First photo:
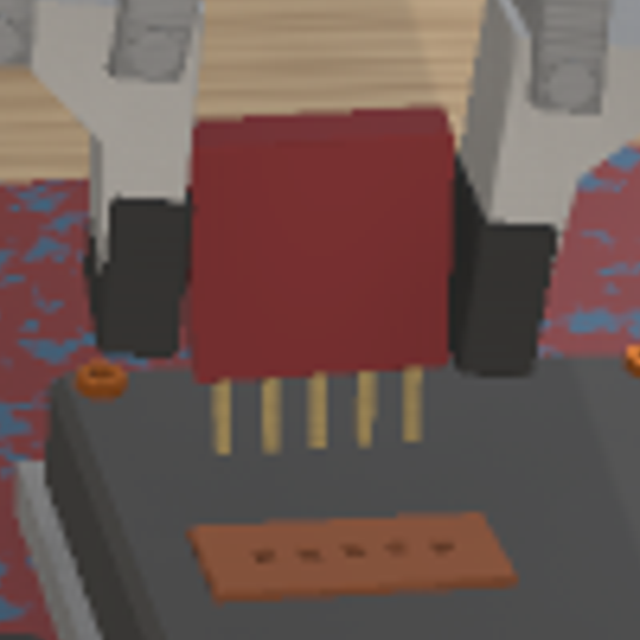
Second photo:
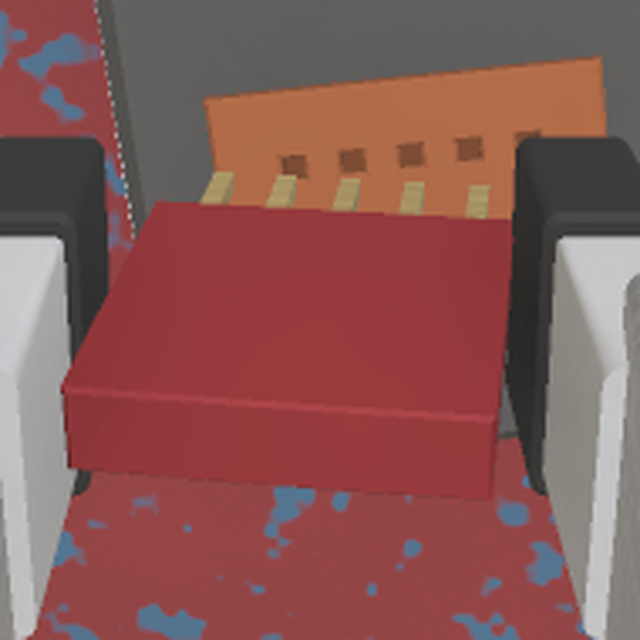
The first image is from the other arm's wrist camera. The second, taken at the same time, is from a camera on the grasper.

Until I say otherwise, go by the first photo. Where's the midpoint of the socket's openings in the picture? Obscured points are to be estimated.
(353, 550)
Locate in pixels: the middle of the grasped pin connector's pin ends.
(317, 443)
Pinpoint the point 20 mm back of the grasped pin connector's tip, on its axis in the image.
(317, 282)
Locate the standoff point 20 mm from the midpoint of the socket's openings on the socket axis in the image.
(373, 389)
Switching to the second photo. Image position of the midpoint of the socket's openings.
(410, 157)
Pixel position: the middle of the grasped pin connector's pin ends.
(351, 187)
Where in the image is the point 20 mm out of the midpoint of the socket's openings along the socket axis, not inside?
(416, 244)
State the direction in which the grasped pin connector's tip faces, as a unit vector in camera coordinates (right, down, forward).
[0.14, -0.43, 0.89]
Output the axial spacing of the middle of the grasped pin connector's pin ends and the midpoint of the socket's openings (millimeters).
12.3 mm
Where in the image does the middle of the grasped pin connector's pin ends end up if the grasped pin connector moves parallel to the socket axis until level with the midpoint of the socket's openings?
(352, 137)
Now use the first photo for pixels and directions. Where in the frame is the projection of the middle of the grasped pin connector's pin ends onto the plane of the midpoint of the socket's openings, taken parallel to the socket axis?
(306, 541)
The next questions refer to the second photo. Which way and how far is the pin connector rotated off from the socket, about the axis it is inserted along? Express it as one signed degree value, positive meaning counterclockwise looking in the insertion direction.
-7°
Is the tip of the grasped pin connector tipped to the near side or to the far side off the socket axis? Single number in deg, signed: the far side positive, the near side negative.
-4
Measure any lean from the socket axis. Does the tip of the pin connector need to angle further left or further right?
Further left
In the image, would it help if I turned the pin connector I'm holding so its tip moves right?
No
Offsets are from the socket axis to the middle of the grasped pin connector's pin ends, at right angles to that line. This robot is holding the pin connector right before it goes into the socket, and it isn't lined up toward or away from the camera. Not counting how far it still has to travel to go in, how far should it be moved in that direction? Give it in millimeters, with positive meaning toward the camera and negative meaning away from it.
-1.9 mm
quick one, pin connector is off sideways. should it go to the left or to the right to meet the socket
to the right
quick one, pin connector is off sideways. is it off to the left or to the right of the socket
to the left
